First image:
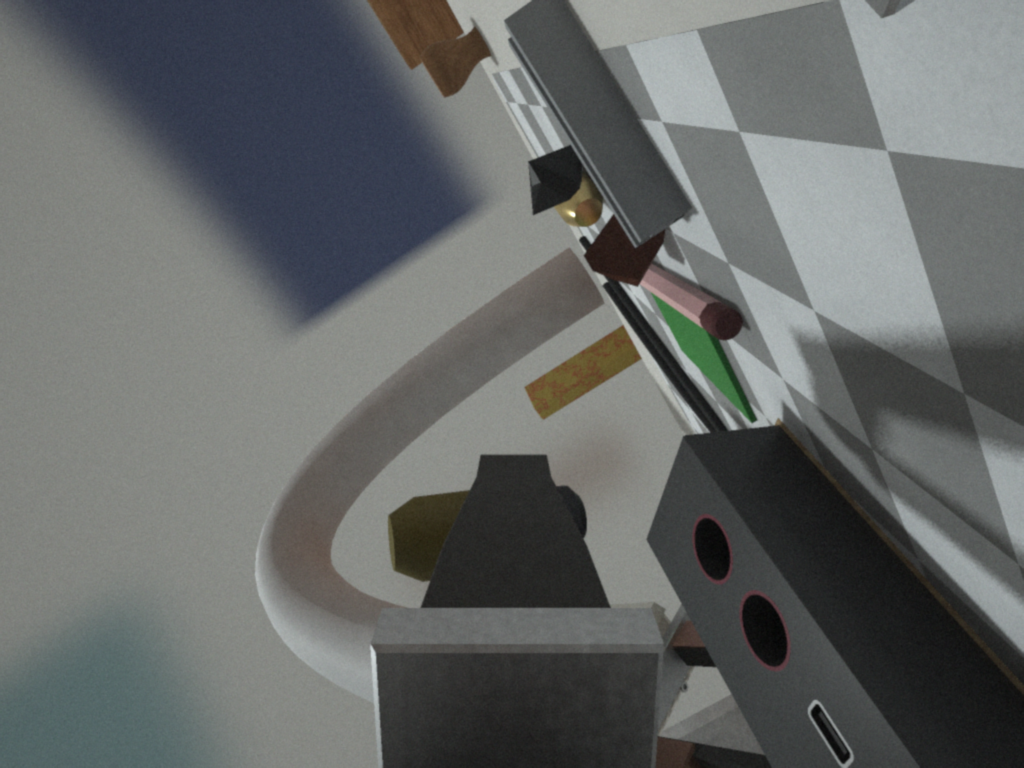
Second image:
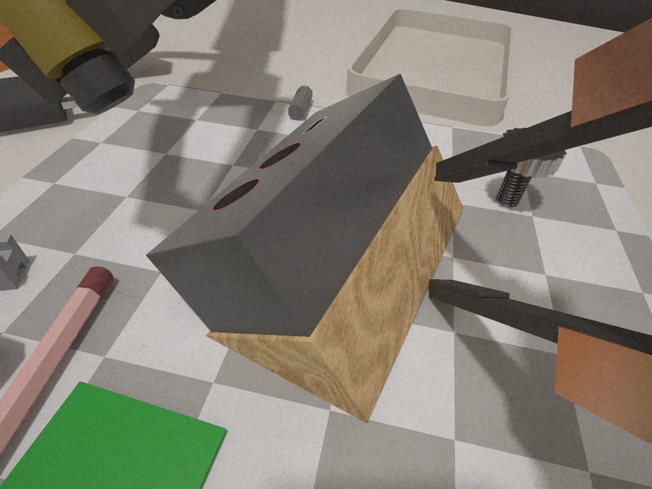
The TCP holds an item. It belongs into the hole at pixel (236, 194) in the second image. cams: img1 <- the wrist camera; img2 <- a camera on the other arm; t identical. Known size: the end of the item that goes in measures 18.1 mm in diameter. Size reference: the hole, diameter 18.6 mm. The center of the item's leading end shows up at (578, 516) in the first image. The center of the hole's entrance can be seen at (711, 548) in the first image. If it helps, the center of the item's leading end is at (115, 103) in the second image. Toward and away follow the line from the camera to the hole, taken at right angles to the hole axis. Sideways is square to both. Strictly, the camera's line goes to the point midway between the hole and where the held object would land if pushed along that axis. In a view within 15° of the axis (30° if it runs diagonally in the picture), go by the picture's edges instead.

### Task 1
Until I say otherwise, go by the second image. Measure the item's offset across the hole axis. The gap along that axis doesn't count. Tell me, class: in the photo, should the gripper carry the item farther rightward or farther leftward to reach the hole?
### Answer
It should carry it farther rightward.

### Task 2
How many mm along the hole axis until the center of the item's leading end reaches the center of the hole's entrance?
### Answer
42 mm

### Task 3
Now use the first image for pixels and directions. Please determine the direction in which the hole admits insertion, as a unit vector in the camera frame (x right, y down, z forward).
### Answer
[0.96, -0.08, 0.28]

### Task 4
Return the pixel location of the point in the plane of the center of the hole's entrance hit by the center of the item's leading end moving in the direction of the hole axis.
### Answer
(709, 497)

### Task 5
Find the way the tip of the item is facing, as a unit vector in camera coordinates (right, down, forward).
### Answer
[0.96, -0.08, 0.28]

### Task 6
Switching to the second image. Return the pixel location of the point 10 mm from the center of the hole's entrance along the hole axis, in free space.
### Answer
(218, 169)

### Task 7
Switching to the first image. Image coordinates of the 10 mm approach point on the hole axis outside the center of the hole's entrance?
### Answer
(682, 553)

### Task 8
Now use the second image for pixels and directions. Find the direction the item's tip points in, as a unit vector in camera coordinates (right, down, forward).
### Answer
[0.48, 0.78, 0.40]

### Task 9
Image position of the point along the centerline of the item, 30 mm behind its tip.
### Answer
(40, 4)

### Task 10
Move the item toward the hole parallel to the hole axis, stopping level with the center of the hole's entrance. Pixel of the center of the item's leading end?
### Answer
(198, 215)

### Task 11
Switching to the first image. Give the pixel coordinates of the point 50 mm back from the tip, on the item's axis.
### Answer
(399, 541)
